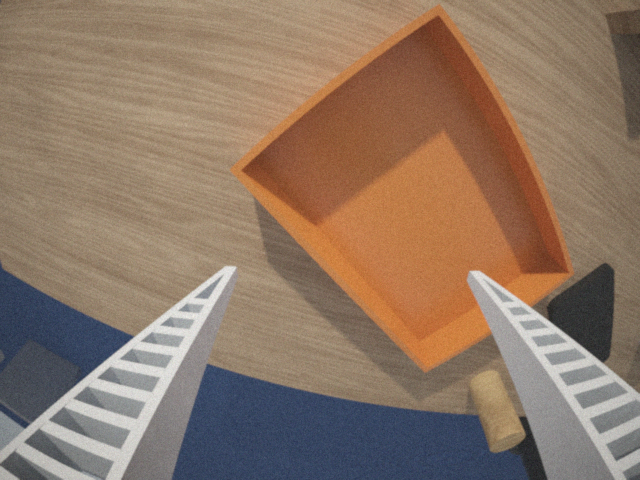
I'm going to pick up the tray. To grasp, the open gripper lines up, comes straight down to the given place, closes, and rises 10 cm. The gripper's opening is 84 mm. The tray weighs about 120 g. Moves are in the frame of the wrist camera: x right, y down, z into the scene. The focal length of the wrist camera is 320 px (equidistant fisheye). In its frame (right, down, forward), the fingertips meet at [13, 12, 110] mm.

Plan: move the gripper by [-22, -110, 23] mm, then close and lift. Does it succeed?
No
